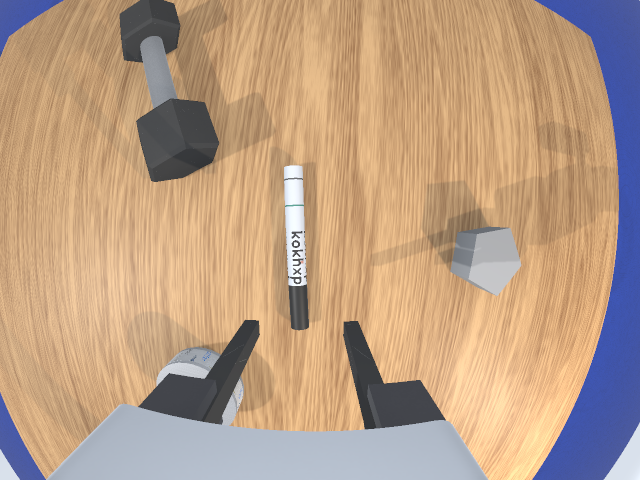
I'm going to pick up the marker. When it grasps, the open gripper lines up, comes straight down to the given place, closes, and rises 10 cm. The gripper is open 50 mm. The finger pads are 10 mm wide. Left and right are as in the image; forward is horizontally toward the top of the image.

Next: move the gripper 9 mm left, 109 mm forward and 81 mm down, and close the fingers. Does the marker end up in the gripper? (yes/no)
yes
